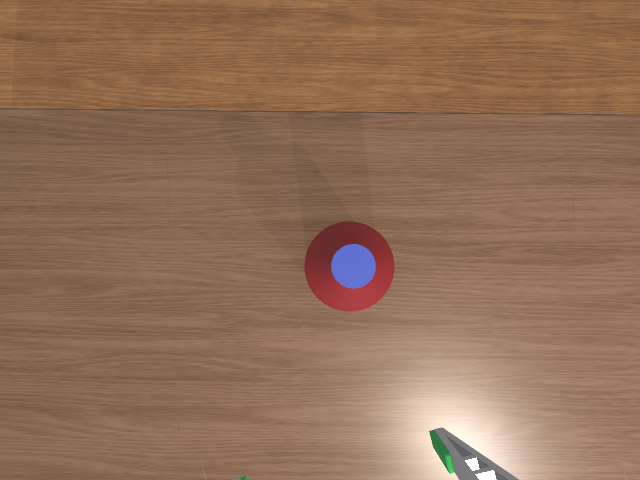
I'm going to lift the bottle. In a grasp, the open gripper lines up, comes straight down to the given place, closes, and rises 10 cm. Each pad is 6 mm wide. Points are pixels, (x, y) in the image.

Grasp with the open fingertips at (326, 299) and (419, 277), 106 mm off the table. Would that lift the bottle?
No
